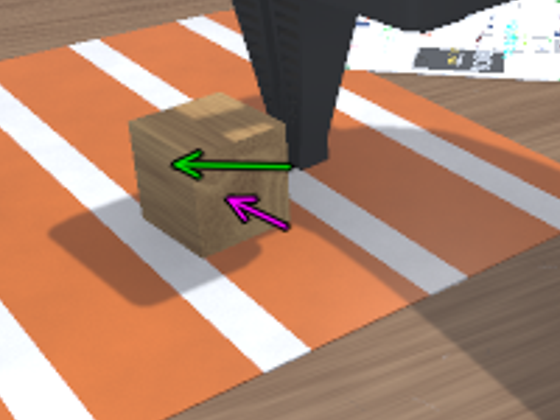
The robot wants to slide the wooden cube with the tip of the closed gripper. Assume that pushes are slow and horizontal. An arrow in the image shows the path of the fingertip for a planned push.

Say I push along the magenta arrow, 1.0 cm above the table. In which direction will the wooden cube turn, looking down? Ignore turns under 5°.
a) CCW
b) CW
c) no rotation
c
